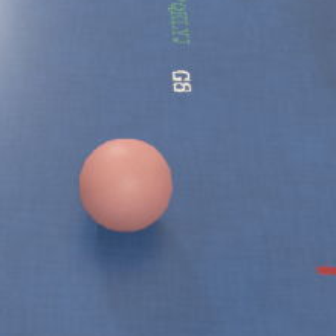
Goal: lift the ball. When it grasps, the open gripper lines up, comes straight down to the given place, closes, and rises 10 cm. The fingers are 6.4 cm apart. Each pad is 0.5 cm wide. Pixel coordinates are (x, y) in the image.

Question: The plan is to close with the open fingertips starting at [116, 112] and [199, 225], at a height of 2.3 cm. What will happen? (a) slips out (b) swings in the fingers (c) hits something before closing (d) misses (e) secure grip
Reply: a
